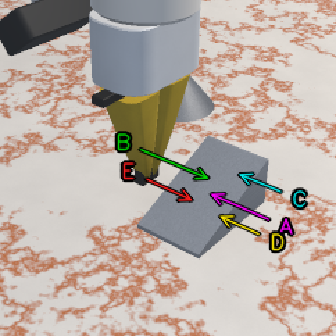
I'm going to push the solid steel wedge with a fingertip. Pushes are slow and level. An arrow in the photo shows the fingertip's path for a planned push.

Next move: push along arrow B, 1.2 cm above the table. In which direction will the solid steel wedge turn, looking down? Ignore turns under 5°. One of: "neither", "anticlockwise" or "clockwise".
clockwise
